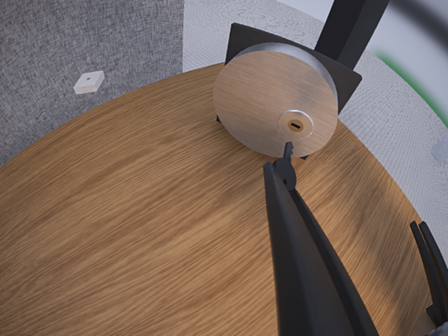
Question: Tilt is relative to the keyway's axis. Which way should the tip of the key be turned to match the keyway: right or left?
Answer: Right
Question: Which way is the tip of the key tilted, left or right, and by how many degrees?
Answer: Left, 5 degrees
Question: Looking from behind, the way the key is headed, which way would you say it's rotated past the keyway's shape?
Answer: Clockwise.
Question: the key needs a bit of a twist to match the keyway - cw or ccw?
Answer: ccw
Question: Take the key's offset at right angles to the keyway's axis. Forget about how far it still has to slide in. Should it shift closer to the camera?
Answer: Yes
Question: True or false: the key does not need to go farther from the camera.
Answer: True
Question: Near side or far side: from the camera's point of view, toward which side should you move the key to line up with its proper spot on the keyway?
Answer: Near side
